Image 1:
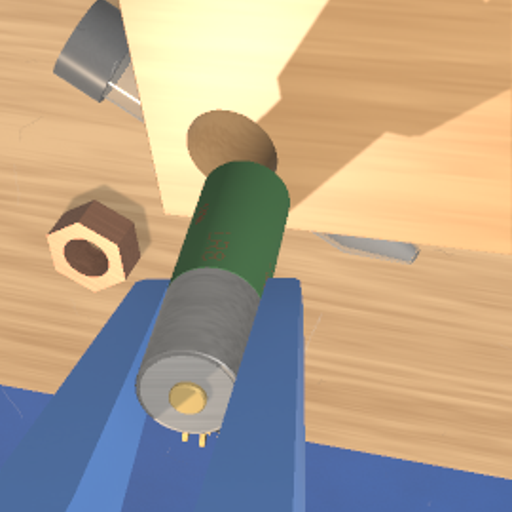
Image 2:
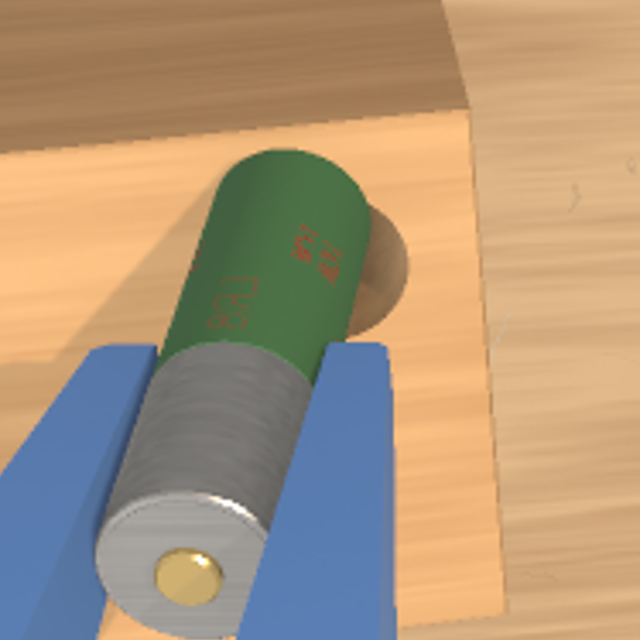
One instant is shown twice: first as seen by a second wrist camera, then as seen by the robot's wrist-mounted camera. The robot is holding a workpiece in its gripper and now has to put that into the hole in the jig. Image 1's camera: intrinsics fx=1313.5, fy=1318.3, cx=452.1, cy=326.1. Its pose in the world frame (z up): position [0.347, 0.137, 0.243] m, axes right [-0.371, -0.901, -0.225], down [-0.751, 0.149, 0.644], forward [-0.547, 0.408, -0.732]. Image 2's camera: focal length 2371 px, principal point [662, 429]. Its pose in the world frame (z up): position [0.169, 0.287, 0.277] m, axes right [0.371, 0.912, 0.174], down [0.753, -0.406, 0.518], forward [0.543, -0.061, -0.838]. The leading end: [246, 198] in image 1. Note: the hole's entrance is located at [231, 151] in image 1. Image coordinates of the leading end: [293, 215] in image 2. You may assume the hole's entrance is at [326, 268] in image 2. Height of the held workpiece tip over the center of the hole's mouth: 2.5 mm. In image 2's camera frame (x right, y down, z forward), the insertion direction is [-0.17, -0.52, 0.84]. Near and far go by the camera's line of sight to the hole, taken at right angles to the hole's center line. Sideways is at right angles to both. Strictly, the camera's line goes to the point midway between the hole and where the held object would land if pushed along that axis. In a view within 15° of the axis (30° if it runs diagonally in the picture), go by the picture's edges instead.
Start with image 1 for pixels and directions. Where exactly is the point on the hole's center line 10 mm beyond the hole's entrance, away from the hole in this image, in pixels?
[209, 186]
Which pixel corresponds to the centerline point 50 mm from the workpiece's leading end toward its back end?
[188, 394]
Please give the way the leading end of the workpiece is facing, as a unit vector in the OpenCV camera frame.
[0.03, -0.59, 0.80]
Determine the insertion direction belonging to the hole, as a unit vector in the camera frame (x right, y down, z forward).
[0.22, -0.64, 0.73]
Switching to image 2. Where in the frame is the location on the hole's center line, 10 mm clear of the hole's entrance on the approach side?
[332, 320]
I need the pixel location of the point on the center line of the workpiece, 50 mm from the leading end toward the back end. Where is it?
[190, 570]
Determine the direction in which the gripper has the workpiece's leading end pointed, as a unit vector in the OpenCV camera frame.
[0.03, -0.59, 0.80]
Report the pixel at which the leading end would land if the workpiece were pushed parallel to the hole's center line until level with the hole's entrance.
[291, 203]
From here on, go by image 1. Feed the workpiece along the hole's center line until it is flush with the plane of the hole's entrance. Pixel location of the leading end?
[251, 189]
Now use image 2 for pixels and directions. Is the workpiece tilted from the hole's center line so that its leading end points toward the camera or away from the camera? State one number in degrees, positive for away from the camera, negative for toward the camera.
-4.7
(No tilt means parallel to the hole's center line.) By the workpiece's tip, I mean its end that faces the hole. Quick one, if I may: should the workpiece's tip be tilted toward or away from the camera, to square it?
Away
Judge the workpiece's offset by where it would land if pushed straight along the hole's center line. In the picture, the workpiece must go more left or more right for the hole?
More right
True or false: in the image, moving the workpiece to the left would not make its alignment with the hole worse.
False
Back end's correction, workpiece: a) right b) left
a
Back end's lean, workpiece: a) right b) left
b
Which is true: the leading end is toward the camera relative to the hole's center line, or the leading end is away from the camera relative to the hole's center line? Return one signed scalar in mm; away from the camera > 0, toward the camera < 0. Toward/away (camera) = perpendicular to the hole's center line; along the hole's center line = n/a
-7.0
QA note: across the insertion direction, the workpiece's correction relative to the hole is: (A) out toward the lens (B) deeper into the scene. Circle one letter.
B
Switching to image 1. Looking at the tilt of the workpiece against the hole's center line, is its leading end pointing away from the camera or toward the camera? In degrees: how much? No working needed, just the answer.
Away, 10.1°
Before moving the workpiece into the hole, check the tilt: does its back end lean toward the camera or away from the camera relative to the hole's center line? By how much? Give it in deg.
Toward, 10.1°
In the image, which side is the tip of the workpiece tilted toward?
Left
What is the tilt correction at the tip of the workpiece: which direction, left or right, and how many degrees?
Right, 7.3°
